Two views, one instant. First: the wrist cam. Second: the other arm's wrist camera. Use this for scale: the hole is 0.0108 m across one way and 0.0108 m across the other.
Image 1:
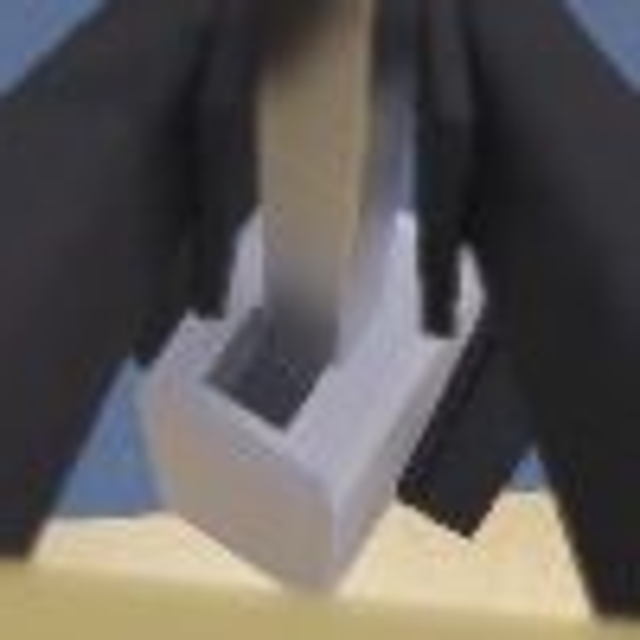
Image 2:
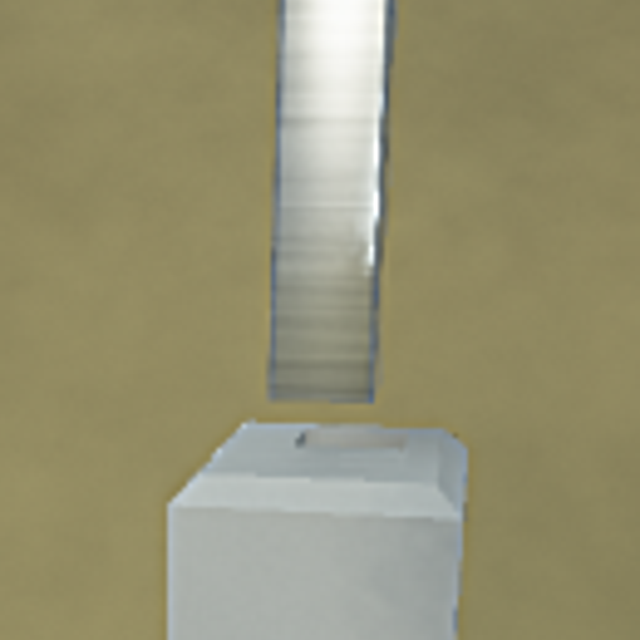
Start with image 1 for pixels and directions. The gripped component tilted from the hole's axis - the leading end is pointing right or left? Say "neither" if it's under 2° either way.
neither

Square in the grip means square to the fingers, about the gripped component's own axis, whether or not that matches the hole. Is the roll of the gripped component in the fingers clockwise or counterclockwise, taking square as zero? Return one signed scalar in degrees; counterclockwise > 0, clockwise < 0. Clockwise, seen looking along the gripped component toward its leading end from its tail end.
-28

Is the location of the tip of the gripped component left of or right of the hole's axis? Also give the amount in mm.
5.8 mm right

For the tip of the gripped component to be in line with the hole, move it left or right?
Left

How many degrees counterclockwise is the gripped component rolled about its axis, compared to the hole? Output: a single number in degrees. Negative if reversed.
0

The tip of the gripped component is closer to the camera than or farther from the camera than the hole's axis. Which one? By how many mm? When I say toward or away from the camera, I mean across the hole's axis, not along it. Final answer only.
5.3 mm farther
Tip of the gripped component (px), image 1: (323, 309)
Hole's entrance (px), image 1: (269, 367)
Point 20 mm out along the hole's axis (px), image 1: (268, 312)
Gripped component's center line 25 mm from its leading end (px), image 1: (328, 232)
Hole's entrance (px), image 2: (353, 437)
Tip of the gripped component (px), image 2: (324, 394)
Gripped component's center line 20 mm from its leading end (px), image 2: (333, 176)
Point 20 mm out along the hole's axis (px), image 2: (362, 233)
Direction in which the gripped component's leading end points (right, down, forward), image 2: [-0.01, 0.95, 0.31]
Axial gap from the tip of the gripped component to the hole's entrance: 5.4 mm
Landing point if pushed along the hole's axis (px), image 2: (322, 449)
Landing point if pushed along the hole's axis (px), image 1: (323, 324)

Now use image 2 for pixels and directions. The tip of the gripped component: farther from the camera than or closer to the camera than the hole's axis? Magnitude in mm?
7.3 mm closer

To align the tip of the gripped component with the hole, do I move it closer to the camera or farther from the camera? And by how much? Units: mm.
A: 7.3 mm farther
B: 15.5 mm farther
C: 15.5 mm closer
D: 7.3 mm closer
A
